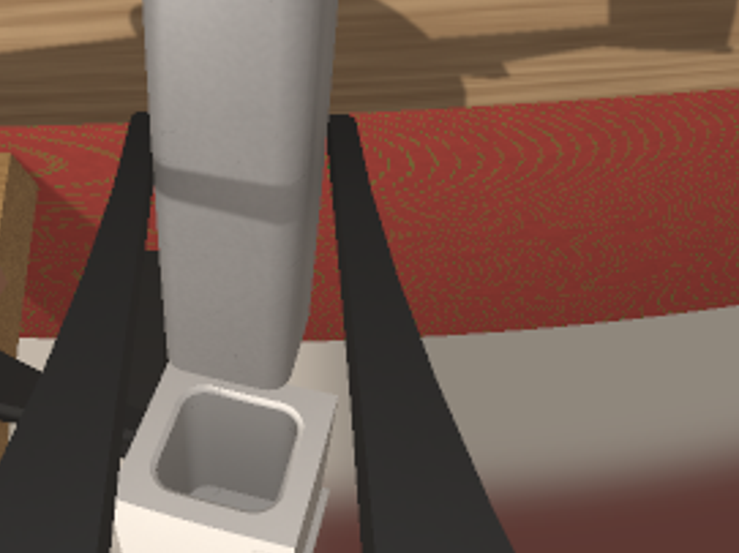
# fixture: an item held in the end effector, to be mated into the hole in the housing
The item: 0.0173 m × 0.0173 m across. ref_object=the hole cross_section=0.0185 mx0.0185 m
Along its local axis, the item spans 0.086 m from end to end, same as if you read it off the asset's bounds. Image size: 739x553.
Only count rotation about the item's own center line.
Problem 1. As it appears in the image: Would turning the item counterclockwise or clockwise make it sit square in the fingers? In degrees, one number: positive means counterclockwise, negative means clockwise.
15
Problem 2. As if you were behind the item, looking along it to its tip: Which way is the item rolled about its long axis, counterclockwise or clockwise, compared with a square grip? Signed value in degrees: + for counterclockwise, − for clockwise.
-15
